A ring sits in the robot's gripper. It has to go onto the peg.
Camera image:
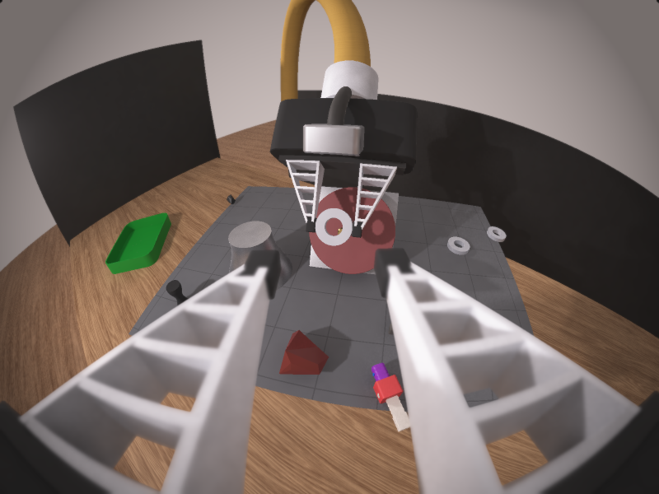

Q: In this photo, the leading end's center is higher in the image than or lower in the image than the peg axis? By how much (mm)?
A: Higher, 6.4 mm
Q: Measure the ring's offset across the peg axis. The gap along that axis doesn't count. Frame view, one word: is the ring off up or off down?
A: up
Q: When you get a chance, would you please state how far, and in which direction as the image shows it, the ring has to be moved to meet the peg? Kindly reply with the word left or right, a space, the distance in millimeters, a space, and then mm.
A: right 3.5 mm
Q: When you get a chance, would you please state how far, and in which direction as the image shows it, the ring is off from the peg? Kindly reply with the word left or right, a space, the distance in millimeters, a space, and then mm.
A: left 3.5 mm
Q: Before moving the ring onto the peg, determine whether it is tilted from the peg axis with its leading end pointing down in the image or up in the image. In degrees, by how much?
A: Can't tell exactly from this view: probably between 18 degrees up and 19 degrees down. I'd look again from closer, or from another side.
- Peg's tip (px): (341,232)
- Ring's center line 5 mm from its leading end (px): (333,226)
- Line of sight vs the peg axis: 8 degrees
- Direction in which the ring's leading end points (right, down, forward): [0.18, -0.09, 0.98]
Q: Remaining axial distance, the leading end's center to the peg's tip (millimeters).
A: Hard to tell from nearly end-on: about 9 to 38 mm. A look from the side would help.
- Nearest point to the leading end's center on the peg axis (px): (338,233)
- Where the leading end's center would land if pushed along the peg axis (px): (338,226)
